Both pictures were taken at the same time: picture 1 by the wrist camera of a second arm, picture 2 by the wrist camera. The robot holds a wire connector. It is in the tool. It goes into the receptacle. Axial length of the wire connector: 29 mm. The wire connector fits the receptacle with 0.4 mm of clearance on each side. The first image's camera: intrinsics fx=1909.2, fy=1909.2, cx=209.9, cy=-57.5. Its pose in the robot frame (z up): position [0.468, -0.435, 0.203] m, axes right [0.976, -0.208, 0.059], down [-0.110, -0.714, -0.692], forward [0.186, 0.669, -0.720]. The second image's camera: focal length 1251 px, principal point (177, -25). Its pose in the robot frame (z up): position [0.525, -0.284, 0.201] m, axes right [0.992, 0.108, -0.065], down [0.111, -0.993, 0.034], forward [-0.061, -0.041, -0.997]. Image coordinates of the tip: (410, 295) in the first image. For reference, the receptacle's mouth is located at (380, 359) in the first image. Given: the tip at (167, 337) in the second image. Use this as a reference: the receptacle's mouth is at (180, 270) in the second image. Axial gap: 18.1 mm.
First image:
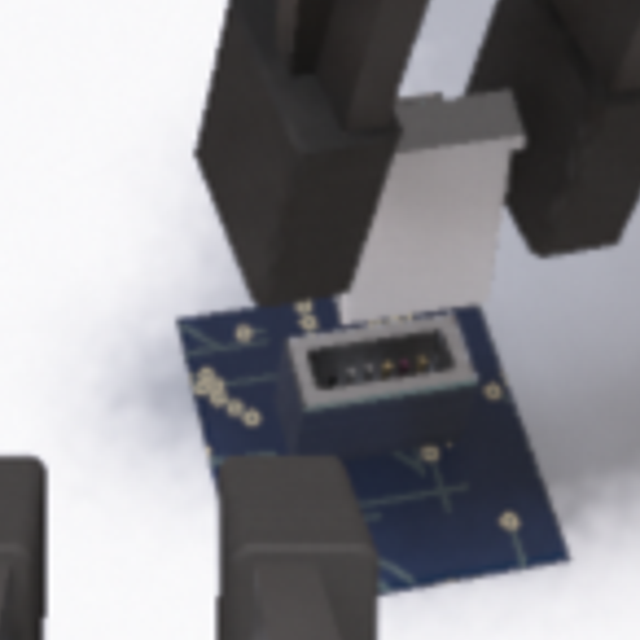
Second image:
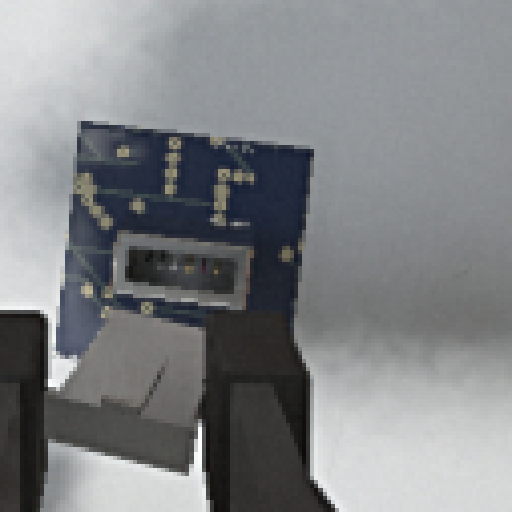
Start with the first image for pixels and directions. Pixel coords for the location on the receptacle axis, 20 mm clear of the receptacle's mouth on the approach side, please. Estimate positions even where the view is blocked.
(405, 253)

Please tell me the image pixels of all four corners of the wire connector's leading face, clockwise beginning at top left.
(332, 286), (479, 264), (489, 303), (341, 326)

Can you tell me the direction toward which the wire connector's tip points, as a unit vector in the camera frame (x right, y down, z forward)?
[0.04, 0.65, 0.76]

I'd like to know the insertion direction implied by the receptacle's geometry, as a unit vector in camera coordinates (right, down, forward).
[-0.06, 0.69, 0.72]

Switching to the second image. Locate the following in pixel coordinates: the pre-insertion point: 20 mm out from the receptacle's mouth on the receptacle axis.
(170, 313)

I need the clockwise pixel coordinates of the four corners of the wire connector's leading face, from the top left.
(113, 307), (227, 333), (221, 367), (108, 341)

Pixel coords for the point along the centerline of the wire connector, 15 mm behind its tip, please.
(143, 381)

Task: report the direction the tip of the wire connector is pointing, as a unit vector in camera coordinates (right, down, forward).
[0.17, -0.06, 0.98]

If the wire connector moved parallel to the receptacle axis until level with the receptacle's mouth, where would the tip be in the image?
(176, 296)

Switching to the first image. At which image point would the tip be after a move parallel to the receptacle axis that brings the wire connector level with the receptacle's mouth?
(388, 389)

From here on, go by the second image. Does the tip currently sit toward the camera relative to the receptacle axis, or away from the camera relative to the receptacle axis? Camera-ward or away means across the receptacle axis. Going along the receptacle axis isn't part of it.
Away

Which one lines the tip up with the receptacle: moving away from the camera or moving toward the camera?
Toward

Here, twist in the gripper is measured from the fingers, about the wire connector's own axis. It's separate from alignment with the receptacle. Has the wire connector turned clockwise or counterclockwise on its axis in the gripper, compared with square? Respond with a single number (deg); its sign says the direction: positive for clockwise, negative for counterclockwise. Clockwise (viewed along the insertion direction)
9

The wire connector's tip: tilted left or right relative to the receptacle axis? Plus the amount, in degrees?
6 degrees right

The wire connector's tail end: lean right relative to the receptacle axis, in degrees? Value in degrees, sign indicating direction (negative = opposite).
-6

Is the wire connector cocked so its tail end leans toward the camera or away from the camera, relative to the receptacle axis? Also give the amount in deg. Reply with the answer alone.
3 degrees away

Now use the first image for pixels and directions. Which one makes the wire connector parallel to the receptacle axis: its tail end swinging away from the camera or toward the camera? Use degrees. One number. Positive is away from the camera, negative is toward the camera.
5

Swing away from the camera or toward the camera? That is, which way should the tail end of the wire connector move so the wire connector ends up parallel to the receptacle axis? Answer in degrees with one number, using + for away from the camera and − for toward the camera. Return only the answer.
5
